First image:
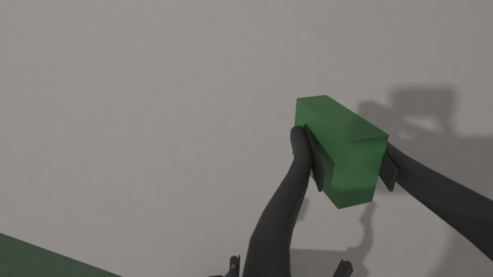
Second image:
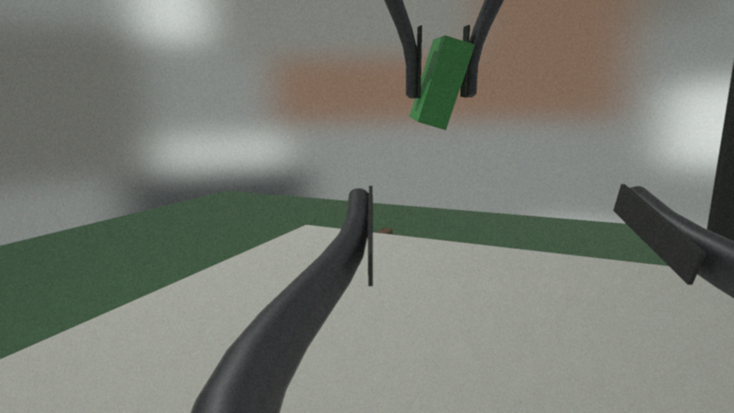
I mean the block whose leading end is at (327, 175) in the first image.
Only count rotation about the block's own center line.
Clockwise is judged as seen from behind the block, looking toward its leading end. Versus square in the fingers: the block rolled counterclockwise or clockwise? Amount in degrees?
Counterclockwise, 17.0°
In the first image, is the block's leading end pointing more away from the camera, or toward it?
Away
